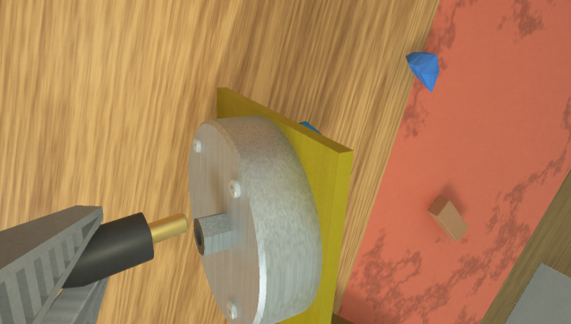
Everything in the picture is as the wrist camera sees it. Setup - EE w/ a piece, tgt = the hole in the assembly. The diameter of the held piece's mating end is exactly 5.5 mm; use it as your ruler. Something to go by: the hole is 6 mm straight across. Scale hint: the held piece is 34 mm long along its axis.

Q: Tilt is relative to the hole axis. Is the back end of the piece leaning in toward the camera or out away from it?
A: toward

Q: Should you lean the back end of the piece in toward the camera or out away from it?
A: away

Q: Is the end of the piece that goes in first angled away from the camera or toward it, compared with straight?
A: away

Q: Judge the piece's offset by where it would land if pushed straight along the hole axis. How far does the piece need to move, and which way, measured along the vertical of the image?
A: 5.1 mm toward the bottom

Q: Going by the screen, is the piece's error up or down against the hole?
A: The error is up on the screen.

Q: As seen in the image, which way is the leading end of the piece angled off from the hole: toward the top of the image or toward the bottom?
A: top

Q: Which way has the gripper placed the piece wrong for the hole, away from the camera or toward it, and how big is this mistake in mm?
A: Toward the camera, 18.4 mm.

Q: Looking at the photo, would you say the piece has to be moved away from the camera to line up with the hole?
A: Yes

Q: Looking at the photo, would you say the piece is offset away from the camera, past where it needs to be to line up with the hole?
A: No
